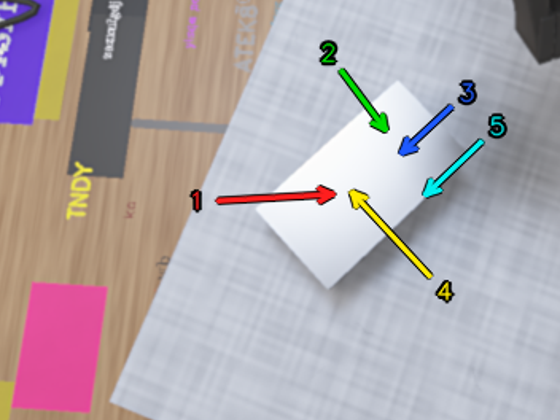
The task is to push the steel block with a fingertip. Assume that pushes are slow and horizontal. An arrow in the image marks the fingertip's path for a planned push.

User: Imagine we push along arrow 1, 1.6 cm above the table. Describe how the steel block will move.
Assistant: It slides, and turns counterclockwise by about 25° (seen from above).
